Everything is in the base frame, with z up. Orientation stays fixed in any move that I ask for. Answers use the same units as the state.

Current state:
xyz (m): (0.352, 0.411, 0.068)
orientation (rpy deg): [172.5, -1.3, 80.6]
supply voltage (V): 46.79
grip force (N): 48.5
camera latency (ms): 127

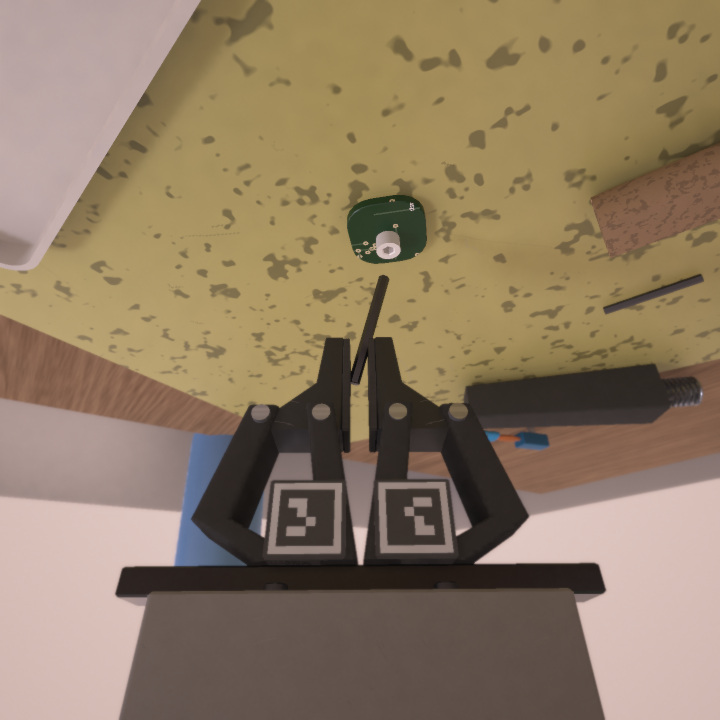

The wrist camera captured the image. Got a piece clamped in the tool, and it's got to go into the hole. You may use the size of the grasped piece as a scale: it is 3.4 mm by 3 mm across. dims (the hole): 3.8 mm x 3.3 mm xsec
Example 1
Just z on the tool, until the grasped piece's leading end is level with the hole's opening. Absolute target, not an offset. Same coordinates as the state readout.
(0.352, 0.411, 0.057)
